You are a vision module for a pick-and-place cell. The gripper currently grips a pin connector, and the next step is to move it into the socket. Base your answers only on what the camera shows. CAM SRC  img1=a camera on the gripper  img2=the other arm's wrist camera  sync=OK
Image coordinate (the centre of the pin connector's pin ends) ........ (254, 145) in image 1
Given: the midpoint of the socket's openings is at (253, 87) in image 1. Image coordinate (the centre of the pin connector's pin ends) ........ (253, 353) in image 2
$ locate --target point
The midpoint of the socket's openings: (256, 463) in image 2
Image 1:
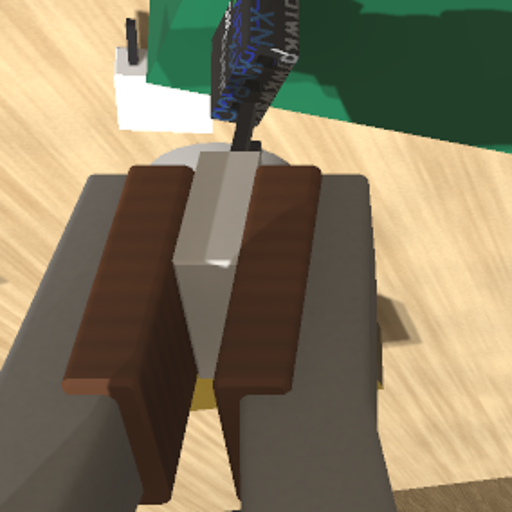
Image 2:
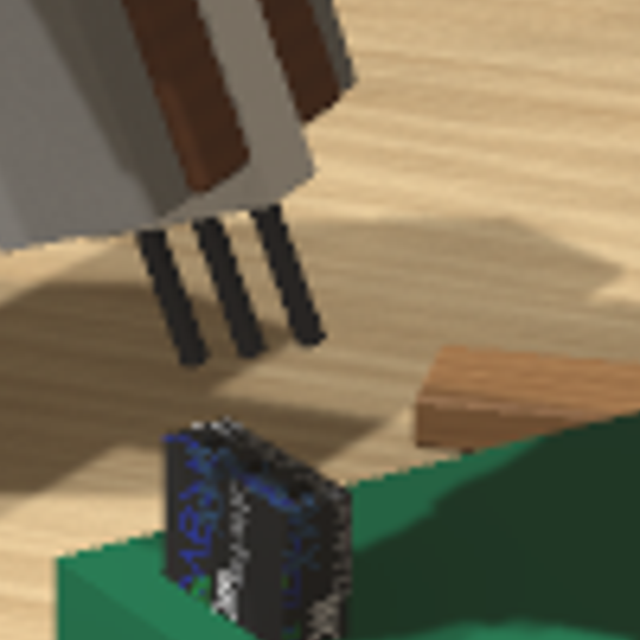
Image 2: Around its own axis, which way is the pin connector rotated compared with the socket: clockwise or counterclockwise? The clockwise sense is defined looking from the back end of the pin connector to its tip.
counterclockwise
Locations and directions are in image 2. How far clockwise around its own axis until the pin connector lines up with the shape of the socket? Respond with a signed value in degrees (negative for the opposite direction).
26
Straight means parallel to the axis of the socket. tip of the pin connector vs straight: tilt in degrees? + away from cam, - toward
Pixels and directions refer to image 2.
-7°
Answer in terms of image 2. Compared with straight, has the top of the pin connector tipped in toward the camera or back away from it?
It has tipped 7 degrees back away from the camera.
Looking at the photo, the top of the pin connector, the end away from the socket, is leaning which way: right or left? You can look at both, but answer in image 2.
left
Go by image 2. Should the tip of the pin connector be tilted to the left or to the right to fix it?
The tip should be tilted to the left.
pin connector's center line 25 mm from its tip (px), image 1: (221, 302)
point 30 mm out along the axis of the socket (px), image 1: (251, 326)
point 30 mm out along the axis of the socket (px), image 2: (265, 59)
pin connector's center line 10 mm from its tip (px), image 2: (207, 222)
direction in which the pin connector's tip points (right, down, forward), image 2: [0.34, 0.91, 0.25]
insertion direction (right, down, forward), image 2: [0.00, 0.91, 0.41]
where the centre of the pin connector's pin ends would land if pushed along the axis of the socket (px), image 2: (251, 460)
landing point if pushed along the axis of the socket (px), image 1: (255, 84)
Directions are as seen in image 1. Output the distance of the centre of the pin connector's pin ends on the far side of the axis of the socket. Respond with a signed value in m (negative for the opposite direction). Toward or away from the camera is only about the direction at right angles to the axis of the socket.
-0.001
